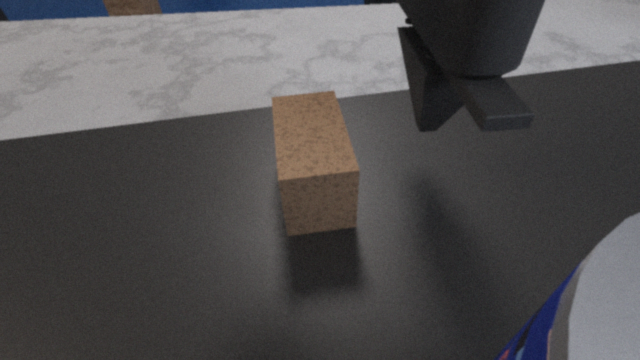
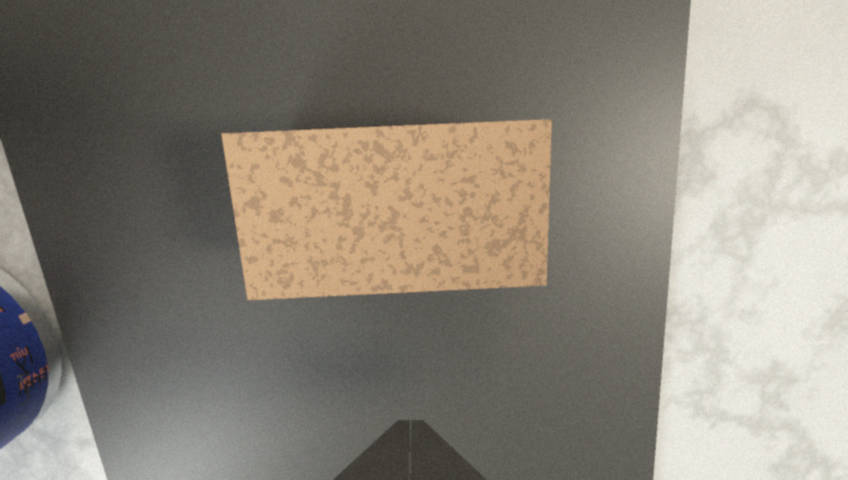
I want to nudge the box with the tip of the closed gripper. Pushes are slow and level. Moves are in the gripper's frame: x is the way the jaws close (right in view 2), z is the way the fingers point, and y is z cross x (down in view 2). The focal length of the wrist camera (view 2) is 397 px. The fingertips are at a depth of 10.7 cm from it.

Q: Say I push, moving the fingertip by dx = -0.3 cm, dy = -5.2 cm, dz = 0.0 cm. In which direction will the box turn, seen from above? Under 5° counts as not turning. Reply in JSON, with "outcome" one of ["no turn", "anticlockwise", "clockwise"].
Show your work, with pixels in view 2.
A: The push goes from (410, 432) to (399, 244).
In view 2, it goes mostly up.
The center of mass is at (396, 200). Projected to the push's height, it's at (394, 207).
The push's line passes through the center of mass.
Pushing up, through the center of mass, slides it with almost no turn.
Answer: {"outcome": "no turn"}
